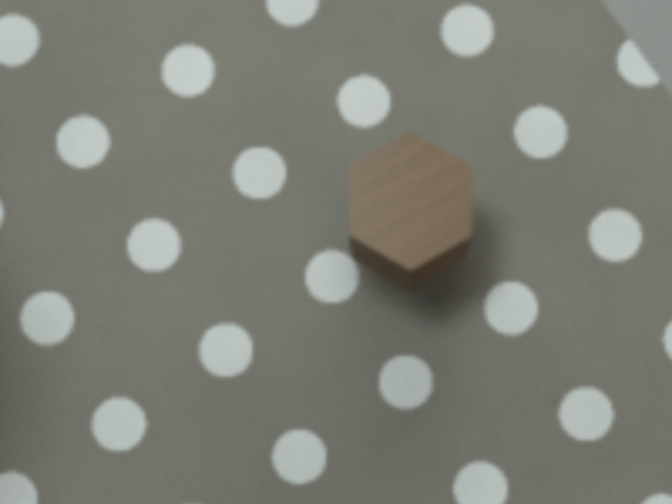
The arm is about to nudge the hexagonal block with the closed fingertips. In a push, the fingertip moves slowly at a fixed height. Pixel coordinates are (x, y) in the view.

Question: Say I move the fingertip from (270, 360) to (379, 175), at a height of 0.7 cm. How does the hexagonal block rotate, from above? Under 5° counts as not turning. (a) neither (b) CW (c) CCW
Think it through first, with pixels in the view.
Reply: In the view, it goes mostly up.
The center of mass is at (409, 213). Projected to the push's height, it's at (409, 221).
The push's line passes left of the center of mass.
Pushing up, left of the center of mass, turns it clockwise.
Answer: b
